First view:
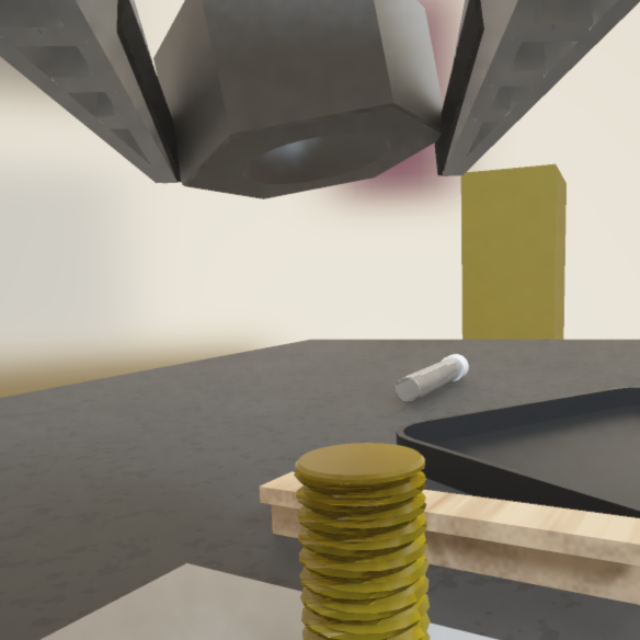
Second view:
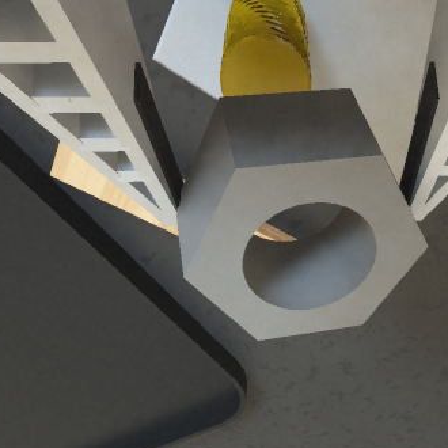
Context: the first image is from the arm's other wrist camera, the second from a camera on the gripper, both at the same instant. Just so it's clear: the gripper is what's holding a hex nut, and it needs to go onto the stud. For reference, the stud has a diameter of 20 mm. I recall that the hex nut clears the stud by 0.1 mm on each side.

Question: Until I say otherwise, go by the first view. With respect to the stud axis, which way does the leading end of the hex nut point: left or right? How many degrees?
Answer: Right, 10 deg
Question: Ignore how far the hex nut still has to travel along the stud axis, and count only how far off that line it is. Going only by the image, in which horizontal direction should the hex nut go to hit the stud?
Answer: Rightward
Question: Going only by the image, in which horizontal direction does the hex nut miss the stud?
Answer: Leftward
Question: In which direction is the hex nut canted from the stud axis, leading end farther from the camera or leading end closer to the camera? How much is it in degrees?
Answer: Closer, 4 deg
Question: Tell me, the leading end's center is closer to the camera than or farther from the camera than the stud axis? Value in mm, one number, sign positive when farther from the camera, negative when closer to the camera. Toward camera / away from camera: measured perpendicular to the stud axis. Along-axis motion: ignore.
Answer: -0.8
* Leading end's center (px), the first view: [316, 161]
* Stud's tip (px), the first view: [360, 457]
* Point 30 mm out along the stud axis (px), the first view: [352, 251]
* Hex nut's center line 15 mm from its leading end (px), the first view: [293, 48]
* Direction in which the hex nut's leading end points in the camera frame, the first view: [0.20, 0.98, 0.09]
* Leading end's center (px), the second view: [289, 191]
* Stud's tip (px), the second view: [265, 87]
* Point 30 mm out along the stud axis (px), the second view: [263, 158]
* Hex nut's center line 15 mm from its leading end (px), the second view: [308, 252]
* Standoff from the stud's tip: 42.1 mm
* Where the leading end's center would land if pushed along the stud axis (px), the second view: [286, 83]
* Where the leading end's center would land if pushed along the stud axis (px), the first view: [329, 460]
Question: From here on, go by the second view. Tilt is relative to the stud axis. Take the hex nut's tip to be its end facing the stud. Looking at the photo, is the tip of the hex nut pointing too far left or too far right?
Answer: It's pointing too far left.
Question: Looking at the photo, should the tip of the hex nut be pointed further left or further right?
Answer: It should be pointed further right.
